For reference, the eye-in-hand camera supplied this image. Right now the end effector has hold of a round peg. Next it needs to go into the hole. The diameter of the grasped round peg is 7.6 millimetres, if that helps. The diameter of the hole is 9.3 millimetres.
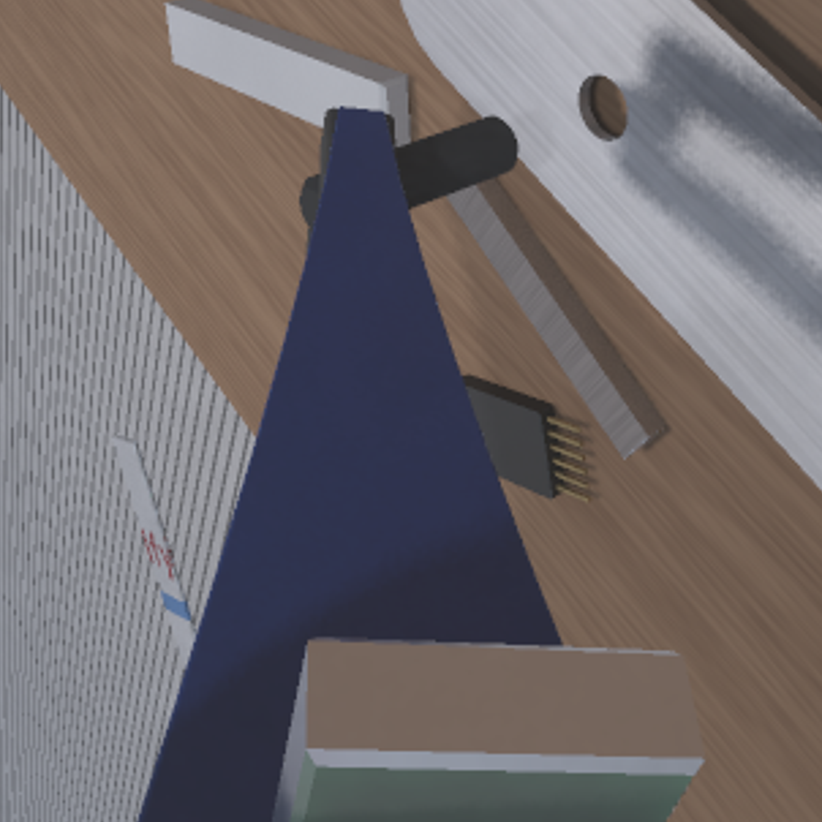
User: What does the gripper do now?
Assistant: Move the round peg 0.0008 m toward the camera. Then slide it straight in.
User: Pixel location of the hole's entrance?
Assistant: (602, 108)
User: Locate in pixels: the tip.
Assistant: (503, 142)
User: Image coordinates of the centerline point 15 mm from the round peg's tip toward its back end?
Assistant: (412, 175)
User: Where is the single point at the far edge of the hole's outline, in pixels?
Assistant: (581, 115)
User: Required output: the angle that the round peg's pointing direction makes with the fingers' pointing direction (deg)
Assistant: 55°
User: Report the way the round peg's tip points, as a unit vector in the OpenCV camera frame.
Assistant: [0.76, -0.30, 0.57]
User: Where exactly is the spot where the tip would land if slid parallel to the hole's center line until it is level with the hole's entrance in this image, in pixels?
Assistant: (598, 108)
